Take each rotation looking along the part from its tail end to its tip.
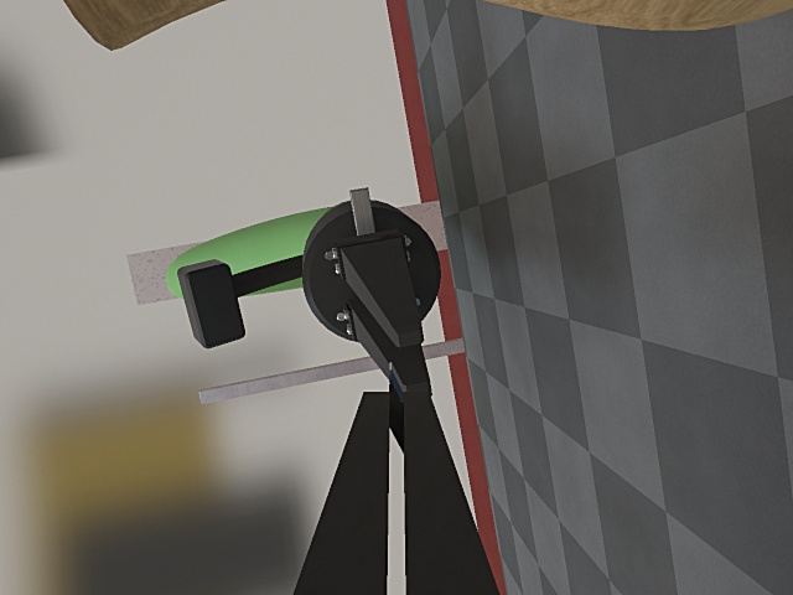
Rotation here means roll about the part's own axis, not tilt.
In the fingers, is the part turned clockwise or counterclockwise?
counterclockwise
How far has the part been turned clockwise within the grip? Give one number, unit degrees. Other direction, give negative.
-24
